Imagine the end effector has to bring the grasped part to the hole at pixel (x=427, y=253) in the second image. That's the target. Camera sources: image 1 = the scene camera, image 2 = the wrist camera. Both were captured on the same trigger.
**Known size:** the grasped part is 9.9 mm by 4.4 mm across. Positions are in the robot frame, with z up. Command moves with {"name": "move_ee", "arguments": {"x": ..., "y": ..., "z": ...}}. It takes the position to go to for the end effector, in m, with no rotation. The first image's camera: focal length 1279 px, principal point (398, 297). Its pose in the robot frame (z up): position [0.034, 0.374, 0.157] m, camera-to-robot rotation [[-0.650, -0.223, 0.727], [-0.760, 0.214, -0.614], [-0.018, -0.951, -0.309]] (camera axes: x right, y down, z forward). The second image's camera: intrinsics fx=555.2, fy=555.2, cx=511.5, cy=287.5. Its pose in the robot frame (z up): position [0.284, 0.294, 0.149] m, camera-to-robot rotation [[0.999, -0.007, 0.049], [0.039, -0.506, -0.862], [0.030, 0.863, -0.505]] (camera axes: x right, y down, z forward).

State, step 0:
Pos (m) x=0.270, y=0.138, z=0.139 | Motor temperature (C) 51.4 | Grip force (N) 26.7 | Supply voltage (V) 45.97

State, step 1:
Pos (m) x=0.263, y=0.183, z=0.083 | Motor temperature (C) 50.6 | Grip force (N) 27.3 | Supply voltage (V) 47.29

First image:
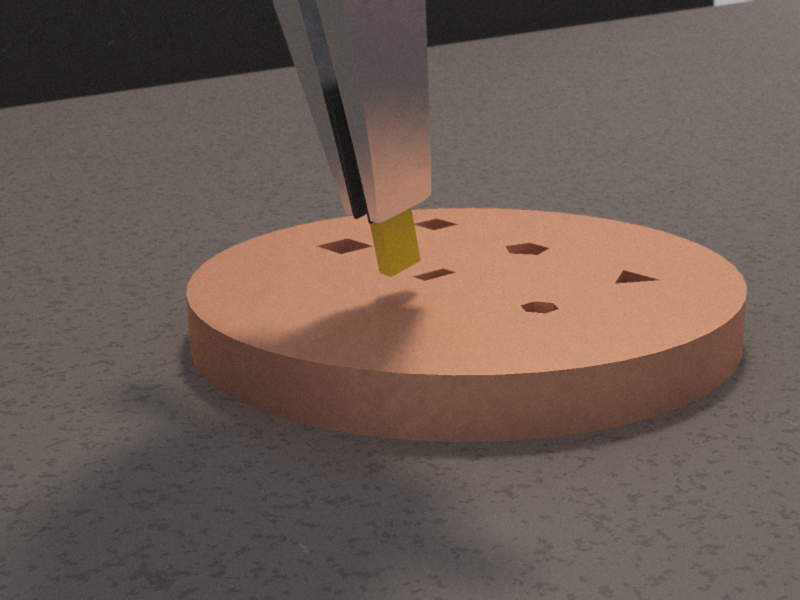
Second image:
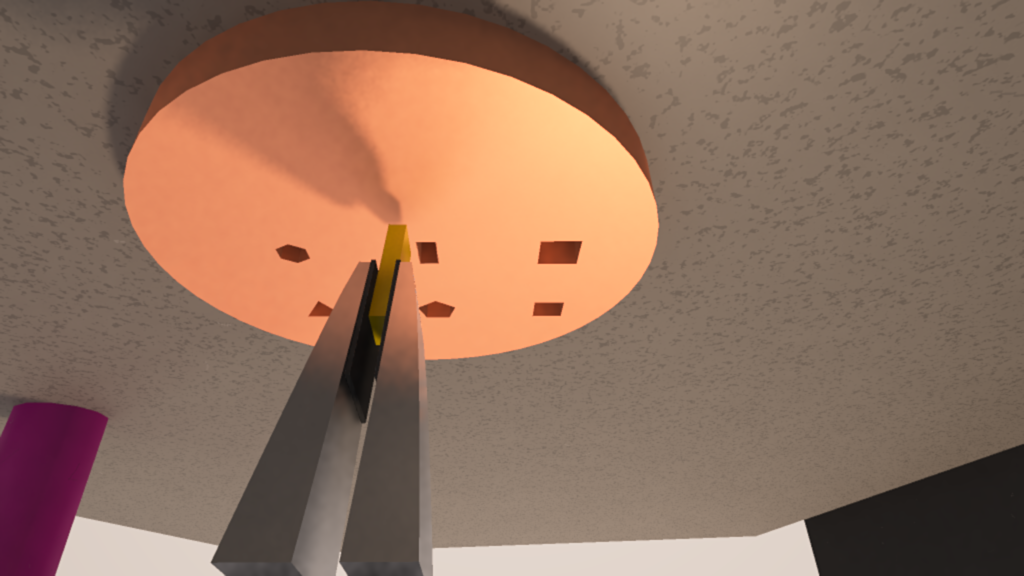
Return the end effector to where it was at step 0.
{"name": "move_ee", "arguments": {"x": 0.270, "y": 0.138, "z": 0.139}}
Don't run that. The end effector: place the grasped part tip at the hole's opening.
{"name": "move_ee", "arguments": {"x": 0.268, "y": 0.167, "z": 0.077}}
